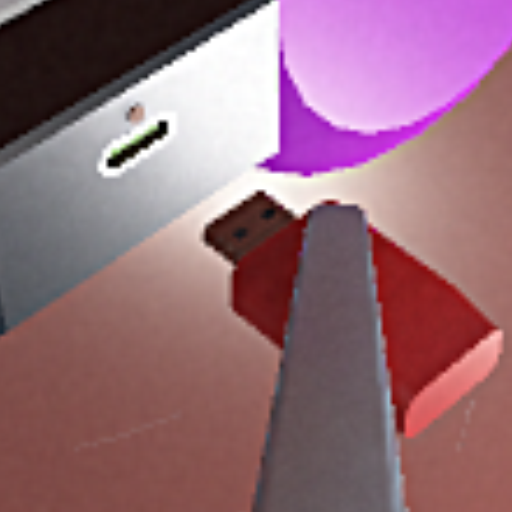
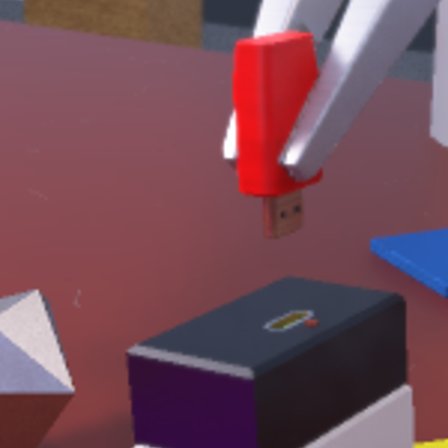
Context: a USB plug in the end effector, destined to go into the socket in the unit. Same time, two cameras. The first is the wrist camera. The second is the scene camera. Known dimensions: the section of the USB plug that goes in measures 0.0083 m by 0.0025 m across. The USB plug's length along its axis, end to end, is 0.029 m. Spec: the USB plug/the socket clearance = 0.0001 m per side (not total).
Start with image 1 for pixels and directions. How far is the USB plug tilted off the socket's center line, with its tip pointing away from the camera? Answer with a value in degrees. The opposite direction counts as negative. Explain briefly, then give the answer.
If it were straight, the USB plug would be seen about 58° from end-on
It's seen about 58° from end-on
Its tail end leans 58 - 58 = 0°
So: 0
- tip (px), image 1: [232, 214]
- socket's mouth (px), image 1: [138, 143]
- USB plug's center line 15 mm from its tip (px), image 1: [342, 298]
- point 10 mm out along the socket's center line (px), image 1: [204, 194]
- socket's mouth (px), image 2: [289, 320]
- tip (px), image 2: [284, 232]
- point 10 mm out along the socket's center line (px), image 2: [285, 257]
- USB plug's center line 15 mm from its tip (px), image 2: [279, 133]
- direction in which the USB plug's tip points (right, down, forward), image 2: [0.04, 0.95, 0.31]
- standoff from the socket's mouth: 13.9 mm
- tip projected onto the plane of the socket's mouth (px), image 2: [289, 320]
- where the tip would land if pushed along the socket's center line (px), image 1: [138, 143]
